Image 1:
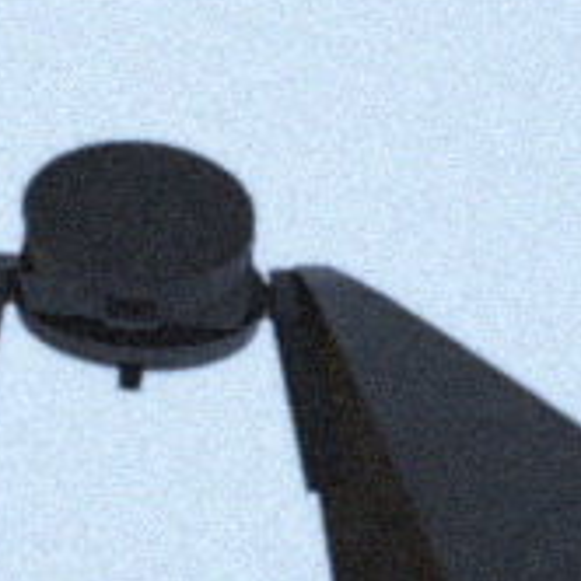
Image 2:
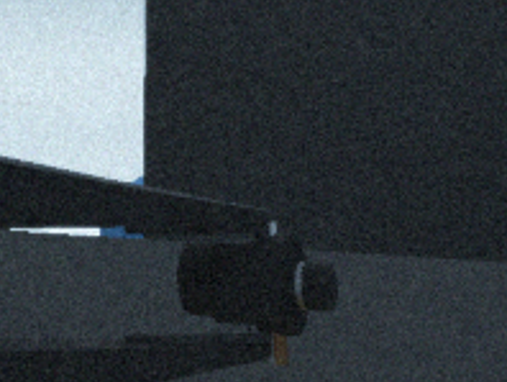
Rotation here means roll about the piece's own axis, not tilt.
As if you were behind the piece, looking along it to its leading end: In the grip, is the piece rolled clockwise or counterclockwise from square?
clockwise
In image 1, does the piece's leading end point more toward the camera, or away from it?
away
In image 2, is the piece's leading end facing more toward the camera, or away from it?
toward
